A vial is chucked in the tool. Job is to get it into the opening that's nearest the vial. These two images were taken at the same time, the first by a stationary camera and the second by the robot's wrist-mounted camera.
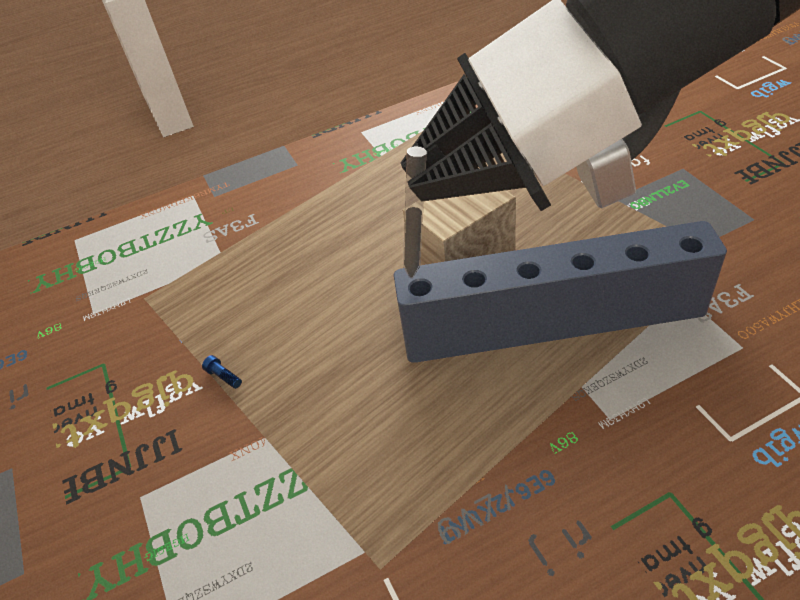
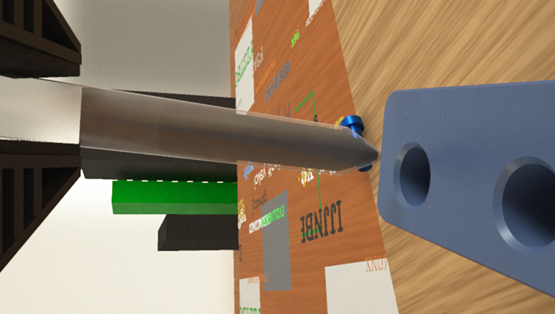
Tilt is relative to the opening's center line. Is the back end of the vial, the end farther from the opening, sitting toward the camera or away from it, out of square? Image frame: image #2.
Toward the camera

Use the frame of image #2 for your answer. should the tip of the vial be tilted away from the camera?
no

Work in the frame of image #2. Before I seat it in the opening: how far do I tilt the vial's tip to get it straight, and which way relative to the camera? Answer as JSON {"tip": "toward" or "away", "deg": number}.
{"tip": "toward", "deg": 8.9}

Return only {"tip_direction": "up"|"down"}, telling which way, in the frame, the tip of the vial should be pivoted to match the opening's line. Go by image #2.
{"tip_direction": "up"}

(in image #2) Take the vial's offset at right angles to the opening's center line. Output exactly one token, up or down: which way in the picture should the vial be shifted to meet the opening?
down

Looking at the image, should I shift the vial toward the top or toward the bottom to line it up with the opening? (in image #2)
Shift it toward the bottom of the image.

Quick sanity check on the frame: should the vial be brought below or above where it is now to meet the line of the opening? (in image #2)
Below

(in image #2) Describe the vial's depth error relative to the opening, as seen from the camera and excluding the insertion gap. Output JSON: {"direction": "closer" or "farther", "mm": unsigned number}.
{"direction": "farther", "mm": 4}

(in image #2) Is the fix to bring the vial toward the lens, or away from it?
Toward the lens, 4 mm.
